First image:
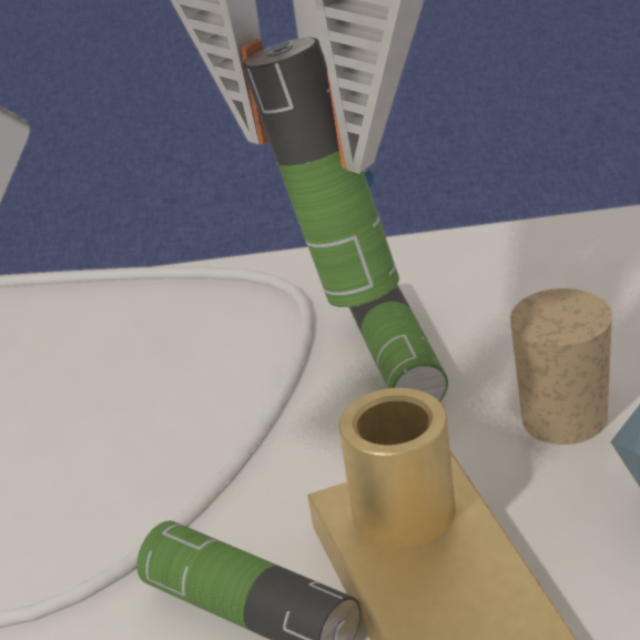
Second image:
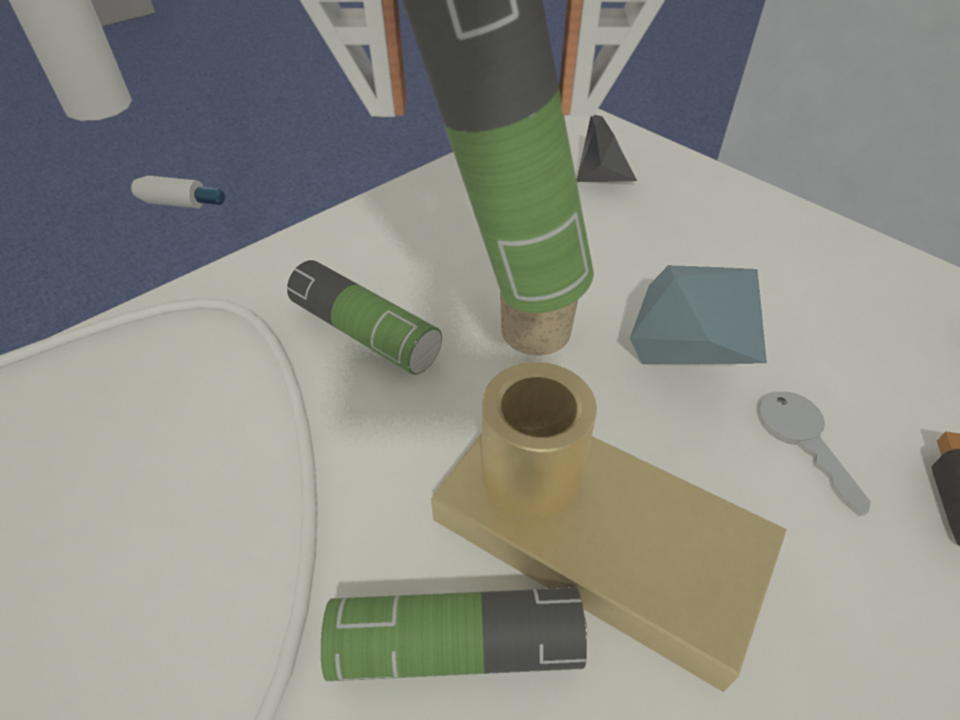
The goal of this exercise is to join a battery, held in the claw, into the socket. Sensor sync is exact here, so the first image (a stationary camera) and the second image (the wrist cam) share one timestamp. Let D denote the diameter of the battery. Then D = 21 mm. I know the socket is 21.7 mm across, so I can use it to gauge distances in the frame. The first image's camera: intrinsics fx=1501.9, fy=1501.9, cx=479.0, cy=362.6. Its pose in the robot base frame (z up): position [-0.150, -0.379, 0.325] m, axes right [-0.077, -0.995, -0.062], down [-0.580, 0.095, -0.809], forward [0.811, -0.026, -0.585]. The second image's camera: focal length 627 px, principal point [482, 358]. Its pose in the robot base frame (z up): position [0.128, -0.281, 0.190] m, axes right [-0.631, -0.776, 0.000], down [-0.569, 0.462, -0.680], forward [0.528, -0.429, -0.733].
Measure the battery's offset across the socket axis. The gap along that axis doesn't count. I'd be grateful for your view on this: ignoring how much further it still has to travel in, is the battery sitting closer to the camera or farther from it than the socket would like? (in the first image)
closer
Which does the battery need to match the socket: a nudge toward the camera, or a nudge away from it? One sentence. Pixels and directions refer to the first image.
It needs a nudge away from the camera.
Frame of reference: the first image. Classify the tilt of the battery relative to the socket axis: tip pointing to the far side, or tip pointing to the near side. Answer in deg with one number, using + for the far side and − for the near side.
-10.7
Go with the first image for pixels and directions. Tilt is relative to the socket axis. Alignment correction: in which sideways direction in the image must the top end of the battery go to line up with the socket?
Right
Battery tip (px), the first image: [364, 290]
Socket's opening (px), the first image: [392, 419]
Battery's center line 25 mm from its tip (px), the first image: [335, 208]
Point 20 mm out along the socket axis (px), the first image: [386, 365]
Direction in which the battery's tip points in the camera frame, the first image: [0.28, 0.86, 0.43]
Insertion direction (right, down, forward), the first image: [0.06, 0.81, 0.58]
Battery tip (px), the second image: [546, 281]
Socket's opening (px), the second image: [539, 403]
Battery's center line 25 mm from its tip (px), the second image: [521, 185]
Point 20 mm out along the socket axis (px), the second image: [544, 354]
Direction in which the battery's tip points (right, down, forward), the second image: [0.27, 0.66, 0.70]
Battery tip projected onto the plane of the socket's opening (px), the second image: [533, 412]
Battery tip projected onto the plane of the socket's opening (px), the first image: [381, 423]
